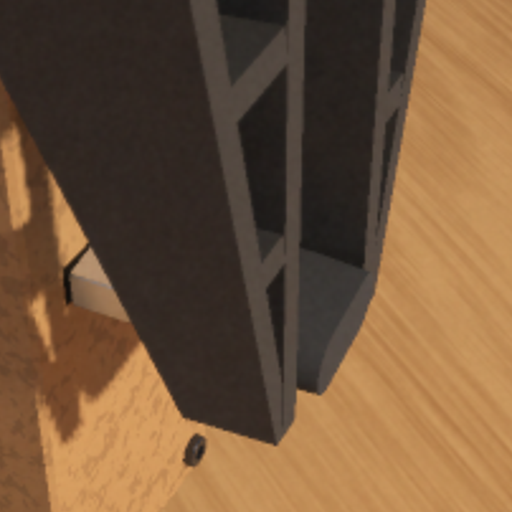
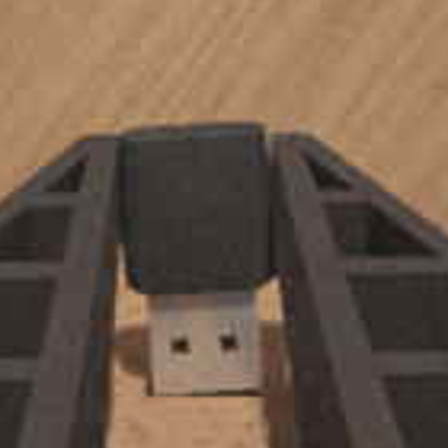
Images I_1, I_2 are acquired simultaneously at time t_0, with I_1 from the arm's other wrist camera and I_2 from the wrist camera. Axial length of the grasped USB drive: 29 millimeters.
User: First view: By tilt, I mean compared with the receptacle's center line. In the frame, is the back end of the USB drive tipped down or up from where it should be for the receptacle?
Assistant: up
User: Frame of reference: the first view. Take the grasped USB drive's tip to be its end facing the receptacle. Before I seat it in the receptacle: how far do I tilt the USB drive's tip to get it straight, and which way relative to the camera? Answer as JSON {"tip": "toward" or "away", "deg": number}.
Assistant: {"tip": "away", "deg": 2}
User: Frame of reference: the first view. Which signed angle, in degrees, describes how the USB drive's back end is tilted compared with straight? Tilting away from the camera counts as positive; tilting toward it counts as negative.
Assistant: +2°
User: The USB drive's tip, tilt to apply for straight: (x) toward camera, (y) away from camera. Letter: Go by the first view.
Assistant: y
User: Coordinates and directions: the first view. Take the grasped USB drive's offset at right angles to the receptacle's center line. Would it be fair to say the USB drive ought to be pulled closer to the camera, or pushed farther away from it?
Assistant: pushed
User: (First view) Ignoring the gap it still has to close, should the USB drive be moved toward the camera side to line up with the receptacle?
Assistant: No
